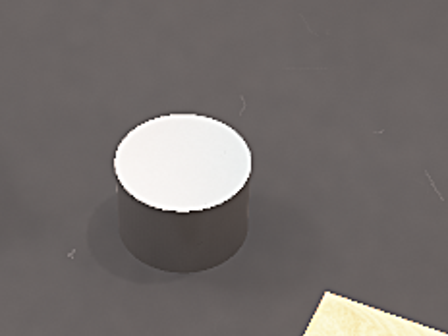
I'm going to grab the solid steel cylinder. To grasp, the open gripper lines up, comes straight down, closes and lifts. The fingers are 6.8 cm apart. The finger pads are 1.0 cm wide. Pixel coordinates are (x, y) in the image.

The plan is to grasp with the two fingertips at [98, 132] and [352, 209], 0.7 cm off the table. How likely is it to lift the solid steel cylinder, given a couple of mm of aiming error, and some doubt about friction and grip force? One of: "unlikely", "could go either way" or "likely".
unlikely
